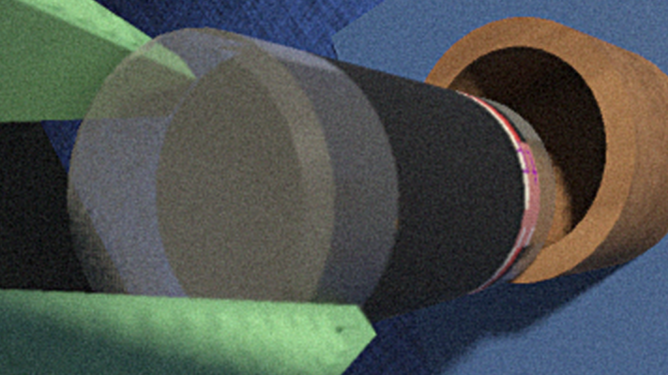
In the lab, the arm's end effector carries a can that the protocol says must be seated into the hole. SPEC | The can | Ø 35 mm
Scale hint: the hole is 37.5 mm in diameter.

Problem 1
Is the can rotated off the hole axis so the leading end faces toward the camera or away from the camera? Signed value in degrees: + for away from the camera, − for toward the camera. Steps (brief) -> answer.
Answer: Leading end at (468, 194)
50 mm back along its center line: (296, 197)
If it were straight, that would be at (249, 196)
The difference has a component of 43.5 px toward the camera
At about 5.55 px/mm, that's 43.5 / 5.55 = 7.8 mm
Its rear end leans asin(7.8 / 50) = 9° that way, so its leading end points away from the camera
Final answer: 9
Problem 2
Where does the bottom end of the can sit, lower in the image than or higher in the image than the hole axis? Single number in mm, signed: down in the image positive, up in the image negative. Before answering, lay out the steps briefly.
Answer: Leading end at (468, 194), hole at (510, 151)
Gap along the axis ≈ 2.6 mm
Pushed straight in, it lands at (476, 194)
Its miss has a component of 44.5 px down in the image
Scale that way ≈ 5.47 px/mm
Offset = 44.5 / 5.47 = 8.1 mm
Final answer: 8.1
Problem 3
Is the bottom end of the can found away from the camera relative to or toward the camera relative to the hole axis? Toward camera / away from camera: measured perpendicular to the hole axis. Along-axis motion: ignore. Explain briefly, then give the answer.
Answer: Leading end at (468, 194), hole at (510, 151)
Gap along the axis ≈ 2.6 mm
Pushed straight in, it lands at (476, 194)
Its miss has a component of 32.6 px away from the camera
Scale that way ≈ 4.62 px/mm
Offset = 32.6 / 4.62 = 7.1 mm
Final answer: away
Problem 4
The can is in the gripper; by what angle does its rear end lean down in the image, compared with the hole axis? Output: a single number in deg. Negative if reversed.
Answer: 0
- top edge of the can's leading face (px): (471, 109)
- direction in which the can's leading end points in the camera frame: [0.38, -0.03, 0.92]
